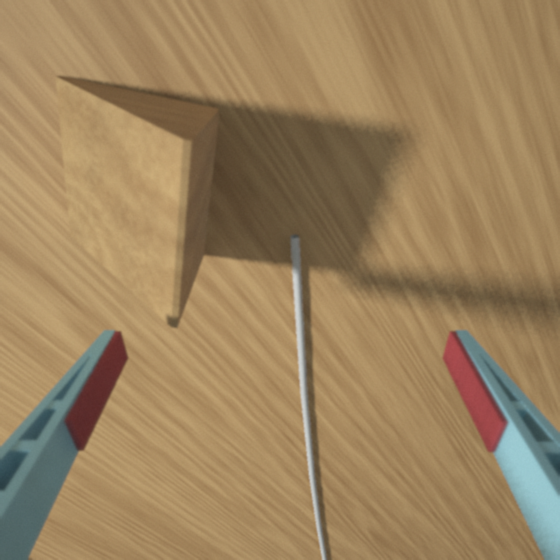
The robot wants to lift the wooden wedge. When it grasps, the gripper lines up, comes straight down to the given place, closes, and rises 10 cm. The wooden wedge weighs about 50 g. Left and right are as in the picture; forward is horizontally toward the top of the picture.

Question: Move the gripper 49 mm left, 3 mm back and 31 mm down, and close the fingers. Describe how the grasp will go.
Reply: It slips out as the fingers close.

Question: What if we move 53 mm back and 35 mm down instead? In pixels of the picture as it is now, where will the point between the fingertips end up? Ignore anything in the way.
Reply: (283, 384)

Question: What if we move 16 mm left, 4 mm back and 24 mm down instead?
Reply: (238, 307)

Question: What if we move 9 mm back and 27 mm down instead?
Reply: (284, 313)

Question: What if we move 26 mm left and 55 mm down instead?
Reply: (221, 255)

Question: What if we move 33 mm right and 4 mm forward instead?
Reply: (400, 334)

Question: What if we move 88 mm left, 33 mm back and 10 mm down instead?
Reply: (40, 394)

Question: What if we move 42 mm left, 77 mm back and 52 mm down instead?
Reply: (201, 391)
